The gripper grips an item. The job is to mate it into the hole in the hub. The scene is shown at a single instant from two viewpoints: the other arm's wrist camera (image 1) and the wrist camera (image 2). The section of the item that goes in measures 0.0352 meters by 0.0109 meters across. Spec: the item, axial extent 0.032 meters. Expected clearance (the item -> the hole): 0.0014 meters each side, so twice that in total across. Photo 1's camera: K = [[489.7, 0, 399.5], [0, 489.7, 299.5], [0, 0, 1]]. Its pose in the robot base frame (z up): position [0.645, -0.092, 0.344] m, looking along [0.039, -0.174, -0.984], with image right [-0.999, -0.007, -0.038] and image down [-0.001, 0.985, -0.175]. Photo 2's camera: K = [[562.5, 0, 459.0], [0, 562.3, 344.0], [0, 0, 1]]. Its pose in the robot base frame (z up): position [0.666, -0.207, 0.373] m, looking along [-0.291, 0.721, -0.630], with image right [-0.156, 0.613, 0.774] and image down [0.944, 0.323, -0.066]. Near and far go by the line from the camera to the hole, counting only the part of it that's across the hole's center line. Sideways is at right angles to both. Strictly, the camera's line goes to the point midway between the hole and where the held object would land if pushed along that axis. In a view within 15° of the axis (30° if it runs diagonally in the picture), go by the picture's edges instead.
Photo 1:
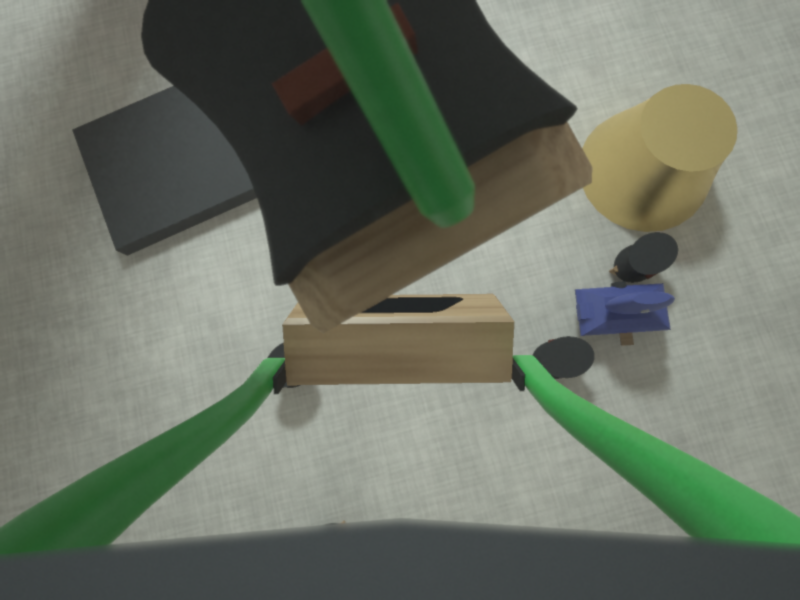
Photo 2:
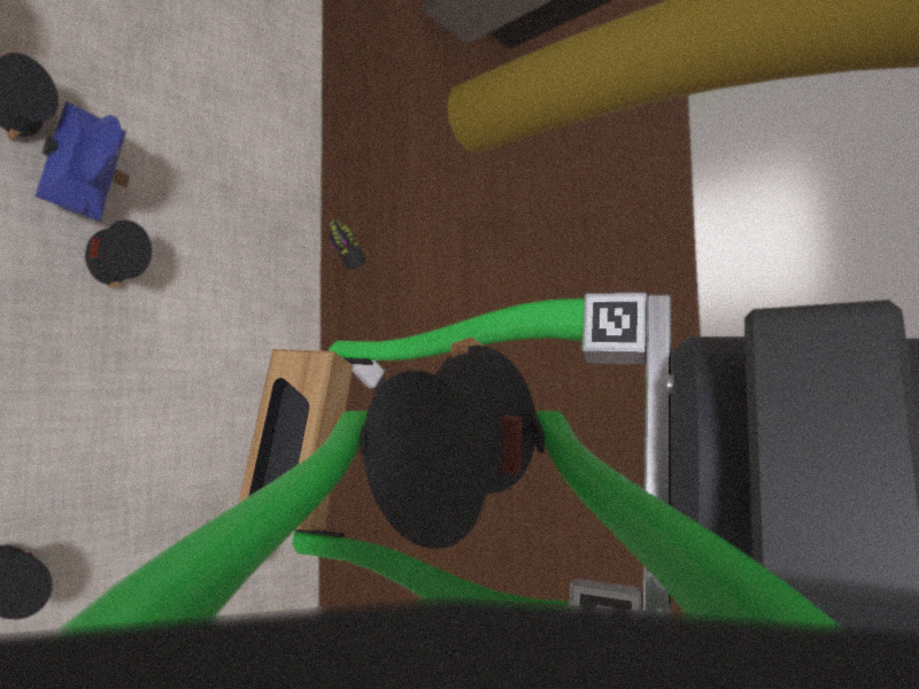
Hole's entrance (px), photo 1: (388, 304)
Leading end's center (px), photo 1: (452, 260)
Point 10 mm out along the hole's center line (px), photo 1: (387, 264)
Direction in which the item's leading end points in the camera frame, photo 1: [0.49, 0.87, 0.01]
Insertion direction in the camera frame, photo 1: [0.01, 0.96, 0.27]
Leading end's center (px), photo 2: (492, 412)
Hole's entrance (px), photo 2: (281, 441)
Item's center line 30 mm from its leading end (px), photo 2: (426, 458)
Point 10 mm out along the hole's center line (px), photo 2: (263, 435)
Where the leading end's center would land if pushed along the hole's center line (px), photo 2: (506, 431)
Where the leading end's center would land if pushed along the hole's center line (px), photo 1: (448, 466)
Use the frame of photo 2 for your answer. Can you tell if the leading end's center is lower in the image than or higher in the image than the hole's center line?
Higher
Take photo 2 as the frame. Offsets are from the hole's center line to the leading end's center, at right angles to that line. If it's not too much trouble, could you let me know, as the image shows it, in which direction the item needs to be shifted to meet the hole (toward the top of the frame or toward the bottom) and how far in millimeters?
Toward the bottom of the frame, 31 mm
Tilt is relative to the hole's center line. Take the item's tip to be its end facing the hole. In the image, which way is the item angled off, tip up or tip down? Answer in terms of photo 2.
Tip up
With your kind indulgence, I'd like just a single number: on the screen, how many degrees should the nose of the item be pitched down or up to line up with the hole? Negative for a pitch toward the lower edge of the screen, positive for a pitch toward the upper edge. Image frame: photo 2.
-31.9°
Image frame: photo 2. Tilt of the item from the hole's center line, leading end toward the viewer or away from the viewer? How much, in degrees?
Toward, 3.0°
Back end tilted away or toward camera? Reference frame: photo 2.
away
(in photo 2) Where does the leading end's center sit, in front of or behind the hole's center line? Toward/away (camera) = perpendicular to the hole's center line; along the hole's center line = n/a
In front
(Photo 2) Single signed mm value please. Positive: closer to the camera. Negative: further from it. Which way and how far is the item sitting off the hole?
59
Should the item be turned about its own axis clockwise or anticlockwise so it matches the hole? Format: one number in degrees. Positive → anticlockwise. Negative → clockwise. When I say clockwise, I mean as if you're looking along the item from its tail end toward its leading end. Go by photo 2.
3.0
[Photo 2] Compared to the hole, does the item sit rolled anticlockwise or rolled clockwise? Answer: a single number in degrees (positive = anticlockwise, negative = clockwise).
-3.0
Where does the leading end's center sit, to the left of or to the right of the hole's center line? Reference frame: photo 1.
Right
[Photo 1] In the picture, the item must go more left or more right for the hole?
More left
